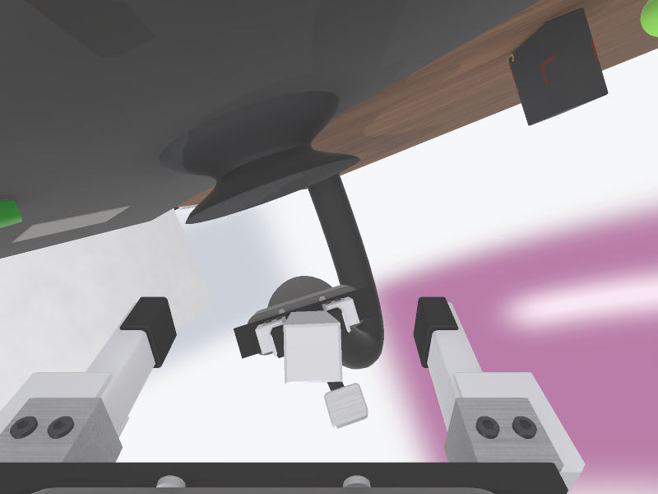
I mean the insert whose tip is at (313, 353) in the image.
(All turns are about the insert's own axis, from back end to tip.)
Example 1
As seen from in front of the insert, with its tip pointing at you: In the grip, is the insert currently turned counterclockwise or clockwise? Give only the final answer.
Clockwise
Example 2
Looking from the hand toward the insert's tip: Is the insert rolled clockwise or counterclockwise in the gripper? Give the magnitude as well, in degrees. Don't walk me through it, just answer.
15.2° counterclockwise
